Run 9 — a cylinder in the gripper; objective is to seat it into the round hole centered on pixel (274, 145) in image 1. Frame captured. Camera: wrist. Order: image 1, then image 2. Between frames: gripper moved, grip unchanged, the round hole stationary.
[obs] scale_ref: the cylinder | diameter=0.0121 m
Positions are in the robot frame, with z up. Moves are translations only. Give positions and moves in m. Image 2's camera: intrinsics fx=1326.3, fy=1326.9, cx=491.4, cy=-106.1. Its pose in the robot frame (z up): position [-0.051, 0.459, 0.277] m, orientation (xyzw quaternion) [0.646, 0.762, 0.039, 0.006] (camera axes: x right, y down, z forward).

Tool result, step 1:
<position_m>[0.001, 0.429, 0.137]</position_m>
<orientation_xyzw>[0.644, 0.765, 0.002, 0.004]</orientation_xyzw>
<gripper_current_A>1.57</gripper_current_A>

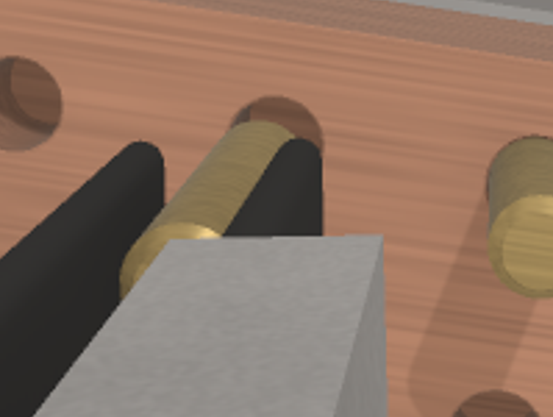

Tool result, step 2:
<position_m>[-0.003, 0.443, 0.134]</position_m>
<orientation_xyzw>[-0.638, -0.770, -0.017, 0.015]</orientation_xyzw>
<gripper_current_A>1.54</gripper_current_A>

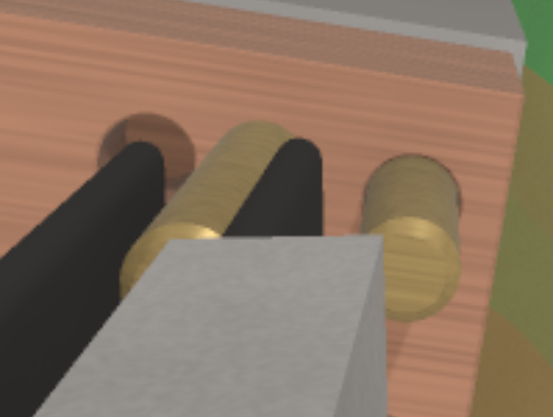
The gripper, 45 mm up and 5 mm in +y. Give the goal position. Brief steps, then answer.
Now at [-0.003, 0.443, 0.134]
Move by [0.000, 0.005, 0.045]
x: -0.003 + 0.000 = -0.003
y: 0.443 + 0.005 = 0.448
z: 0.134 + 0.045 = 0.179
So: [-0.003, 0.448, 0.179]
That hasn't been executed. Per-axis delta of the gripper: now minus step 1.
[-0.004, 0.014, -0.003]
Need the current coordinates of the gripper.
[-0.003, 0.443, 0.134]
